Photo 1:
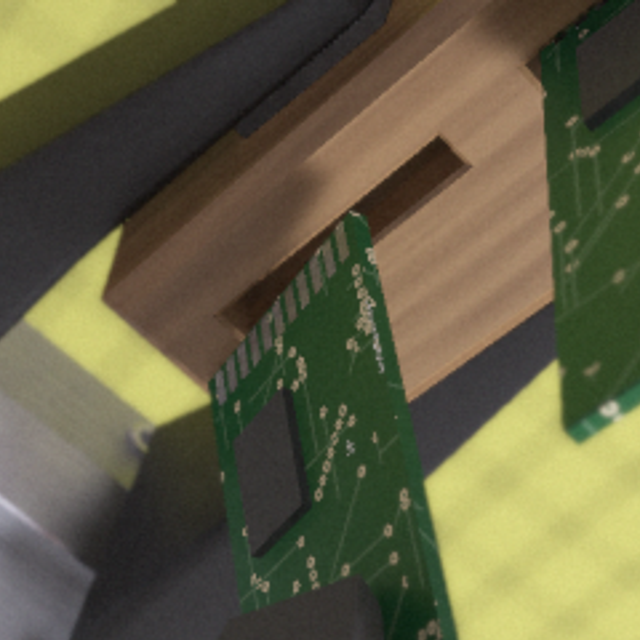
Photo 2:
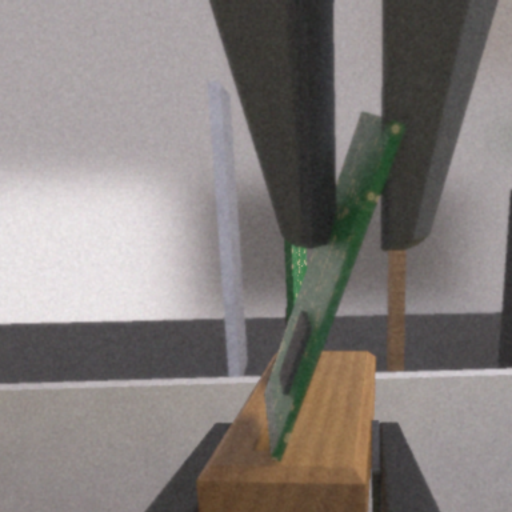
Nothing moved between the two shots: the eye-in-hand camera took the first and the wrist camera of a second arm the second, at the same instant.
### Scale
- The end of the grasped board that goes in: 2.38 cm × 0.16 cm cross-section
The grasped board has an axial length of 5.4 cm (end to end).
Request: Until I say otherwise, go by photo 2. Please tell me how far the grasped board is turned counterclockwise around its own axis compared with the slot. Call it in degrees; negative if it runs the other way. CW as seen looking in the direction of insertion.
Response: 14
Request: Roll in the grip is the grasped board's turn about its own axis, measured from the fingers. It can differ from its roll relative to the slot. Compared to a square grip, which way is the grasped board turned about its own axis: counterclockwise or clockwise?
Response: counterclockwise
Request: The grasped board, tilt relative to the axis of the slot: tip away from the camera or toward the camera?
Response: away
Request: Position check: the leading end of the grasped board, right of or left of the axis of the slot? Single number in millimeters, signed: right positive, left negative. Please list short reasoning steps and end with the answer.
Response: Tip at (271, 425), slot at (276, 421)
Gap along the axis ≈ 1.8 mm
Pushed straight in, it lands at (272, 435)
Its miss has a component of 5.4 px left
Scale that way ≈ 5.51 px/mm
Offset = 5.4 / 5.51 = 1.0 mm
=> -1.0
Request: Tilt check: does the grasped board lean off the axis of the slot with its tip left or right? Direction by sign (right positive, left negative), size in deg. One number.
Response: -20
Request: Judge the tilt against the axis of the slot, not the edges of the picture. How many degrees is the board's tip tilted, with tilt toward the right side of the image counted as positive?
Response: -20°
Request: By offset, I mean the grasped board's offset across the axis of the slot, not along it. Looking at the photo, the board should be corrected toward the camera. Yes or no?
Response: No
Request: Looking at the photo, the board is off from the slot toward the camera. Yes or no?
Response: Yes
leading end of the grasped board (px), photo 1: (282, 302)
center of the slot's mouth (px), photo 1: (337, 244)
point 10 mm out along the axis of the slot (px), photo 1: (329, 308)
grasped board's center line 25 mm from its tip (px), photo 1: (325, 540)
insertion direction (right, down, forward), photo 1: [0.11, -0.69, 0.72]
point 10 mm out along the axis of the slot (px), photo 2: (274, 370)
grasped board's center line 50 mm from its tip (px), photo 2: (372, 141)
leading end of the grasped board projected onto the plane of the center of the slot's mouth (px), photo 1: (283, 291)
